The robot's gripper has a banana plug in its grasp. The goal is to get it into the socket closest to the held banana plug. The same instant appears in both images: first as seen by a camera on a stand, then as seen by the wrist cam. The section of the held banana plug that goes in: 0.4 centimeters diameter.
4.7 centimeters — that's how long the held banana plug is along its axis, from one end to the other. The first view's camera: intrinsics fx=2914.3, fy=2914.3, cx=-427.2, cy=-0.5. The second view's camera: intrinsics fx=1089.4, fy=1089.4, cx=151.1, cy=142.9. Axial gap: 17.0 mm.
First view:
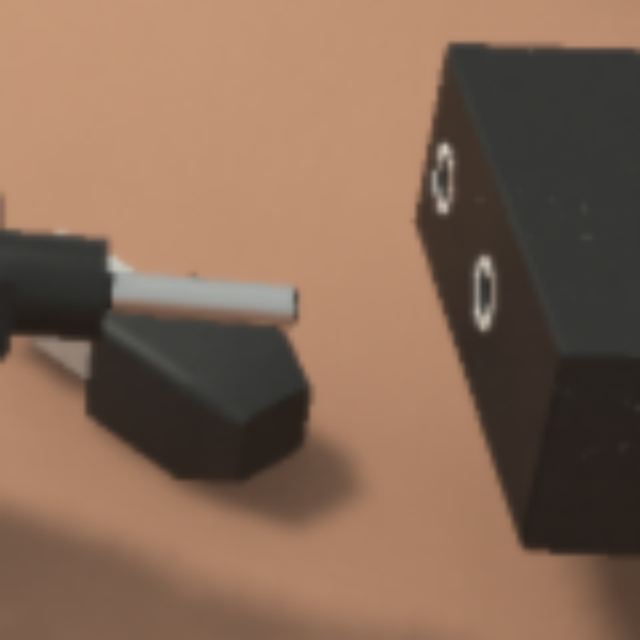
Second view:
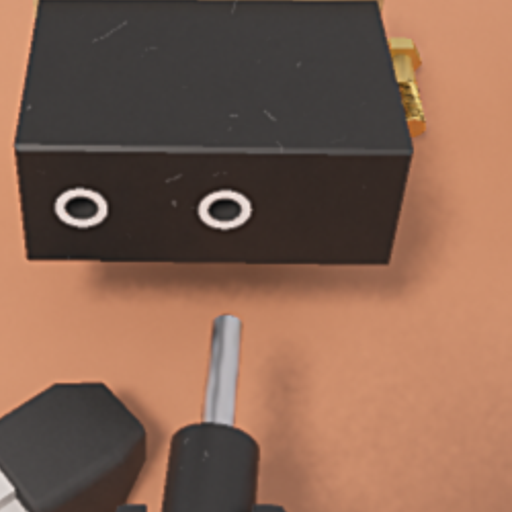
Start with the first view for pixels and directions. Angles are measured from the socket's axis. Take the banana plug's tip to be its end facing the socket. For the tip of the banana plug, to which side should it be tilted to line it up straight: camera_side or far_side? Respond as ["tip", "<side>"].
["tip", "far_side"]
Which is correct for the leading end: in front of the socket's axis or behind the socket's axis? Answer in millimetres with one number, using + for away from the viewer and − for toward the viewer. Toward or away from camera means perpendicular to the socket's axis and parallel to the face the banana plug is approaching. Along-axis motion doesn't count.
1.6
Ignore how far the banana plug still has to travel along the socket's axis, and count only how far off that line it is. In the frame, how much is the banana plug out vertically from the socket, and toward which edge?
2.1 mm, toward the bottom edge
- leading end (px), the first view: [298, 307]
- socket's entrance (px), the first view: [484, 292]
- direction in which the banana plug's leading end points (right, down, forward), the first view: [0.98, 0.07, -0.16]
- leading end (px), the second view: [227, 321]
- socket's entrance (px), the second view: [224, 209]
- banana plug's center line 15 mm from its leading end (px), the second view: [217, 424]
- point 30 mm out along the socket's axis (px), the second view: [233, 395]
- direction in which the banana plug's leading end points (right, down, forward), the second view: [0.13, -0.67, 0.73]
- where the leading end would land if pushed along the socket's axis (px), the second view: [223, 223]
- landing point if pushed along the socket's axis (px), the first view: [479, 315]
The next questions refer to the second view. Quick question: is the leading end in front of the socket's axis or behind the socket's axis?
behind
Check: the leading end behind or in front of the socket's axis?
behind
